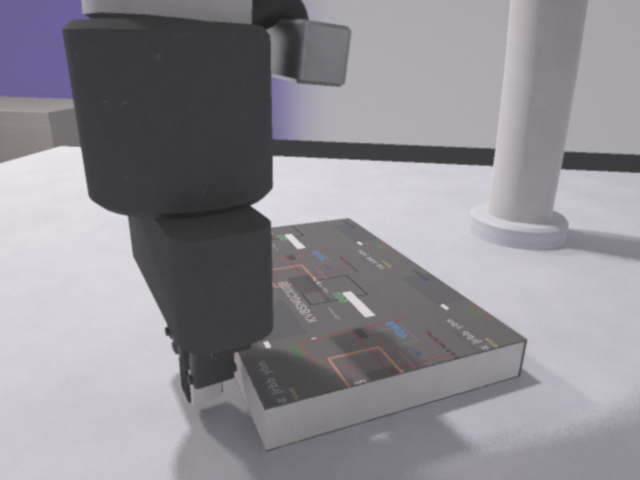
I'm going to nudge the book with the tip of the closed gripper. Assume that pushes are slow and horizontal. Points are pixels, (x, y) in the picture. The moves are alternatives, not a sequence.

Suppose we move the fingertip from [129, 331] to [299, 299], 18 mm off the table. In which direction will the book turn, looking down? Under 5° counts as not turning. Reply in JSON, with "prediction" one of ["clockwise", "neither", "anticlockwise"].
{"prediction": "anticlockwise"}

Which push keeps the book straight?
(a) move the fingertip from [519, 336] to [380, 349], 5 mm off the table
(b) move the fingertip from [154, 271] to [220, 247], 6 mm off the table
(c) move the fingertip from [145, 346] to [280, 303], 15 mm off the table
(c)

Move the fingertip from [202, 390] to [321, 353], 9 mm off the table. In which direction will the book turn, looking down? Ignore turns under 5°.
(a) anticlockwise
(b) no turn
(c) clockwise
a
